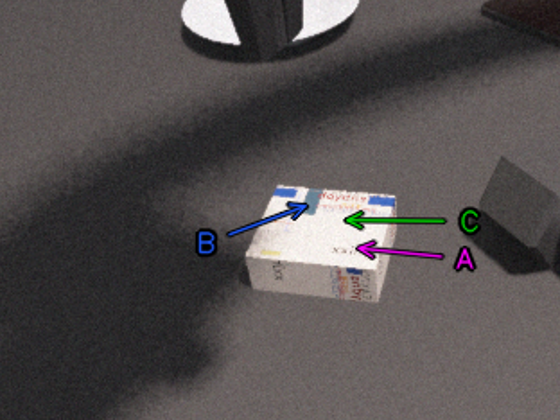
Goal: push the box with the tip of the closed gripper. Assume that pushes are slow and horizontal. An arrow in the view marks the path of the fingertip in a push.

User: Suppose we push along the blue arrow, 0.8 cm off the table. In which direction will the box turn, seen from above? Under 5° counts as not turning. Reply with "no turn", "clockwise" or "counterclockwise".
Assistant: clockwise
